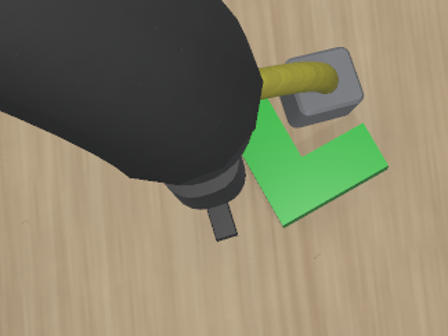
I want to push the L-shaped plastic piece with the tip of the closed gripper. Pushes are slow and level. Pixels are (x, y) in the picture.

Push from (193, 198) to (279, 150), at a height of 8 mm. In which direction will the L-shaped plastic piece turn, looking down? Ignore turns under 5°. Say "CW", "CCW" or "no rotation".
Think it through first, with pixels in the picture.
In the picture, it goes mostly right.
The center of mass is at (296, 157).
The push's line passes above the center of mass.
Pushing right, above the center of mass, turns it clockwise.
Answer: CW
